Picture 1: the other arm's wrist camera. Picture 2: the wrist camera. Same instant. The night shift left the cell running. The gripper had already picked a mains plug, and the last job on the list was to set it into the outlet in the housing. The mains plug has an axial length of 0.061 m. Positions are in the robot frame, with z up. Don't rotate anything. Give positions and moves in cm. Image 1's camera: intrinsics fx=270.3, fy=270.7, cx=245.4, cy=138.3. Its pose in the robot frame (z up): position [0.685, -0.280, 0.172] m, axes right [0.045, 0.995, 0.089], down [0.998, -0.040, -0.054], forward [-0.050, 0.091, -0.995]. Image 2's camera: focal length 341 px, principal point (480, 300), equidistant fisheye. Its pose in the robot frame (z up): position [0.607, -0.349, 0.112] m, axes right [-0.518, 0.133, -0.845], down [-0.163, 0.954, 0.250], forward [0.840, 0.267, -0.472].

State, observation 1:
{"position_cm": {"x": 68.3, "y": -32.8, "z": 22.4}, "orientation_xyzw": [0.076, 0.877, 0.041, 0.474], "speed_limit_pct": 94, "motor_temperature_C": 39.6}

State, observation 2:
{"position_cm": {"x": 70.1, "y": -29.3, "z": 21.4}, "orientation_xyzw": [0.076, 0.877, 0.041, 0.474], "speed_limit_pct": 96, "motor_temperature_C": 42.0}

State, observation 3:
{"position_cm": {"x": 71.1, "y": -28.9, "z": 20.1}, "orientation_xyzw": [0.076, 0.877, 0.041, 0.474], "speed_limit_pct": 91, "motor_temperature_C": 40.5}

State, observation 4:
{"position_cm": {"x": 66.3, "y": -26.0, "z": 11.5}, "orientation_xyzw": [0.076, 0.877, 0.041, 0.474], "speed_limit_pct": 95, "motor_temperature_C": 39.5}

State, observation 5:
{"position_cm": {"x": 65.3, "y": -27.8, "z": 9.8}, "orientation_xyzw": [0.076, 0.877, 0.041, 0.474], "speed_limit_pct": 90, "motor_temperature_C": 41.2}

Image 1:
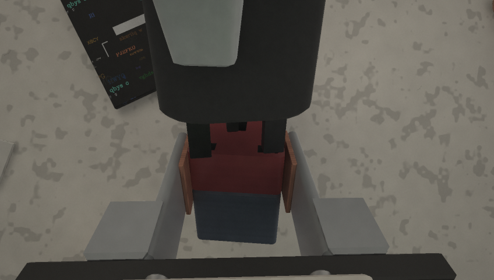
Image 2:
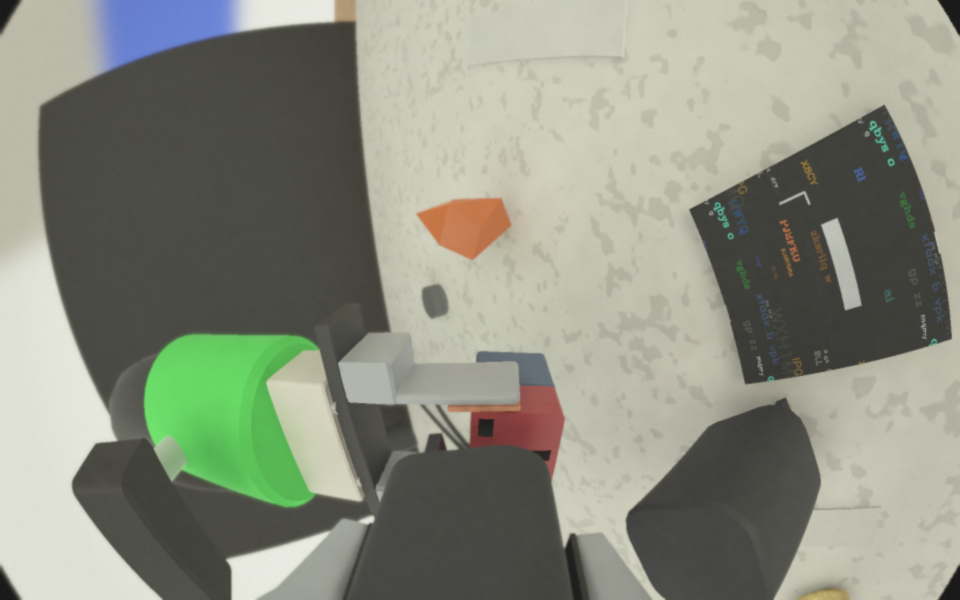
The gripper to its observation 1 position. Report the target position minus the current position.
{"x": 3.0, "y": -5.0, "z": 12.6}
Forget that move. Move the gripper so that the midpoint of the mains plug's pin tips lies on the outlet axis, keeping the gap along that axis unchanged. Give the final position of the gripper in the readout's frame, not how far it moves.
{"x": 64.7, "y": -27.5, "z": 8.8}
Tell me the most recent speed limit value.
90%
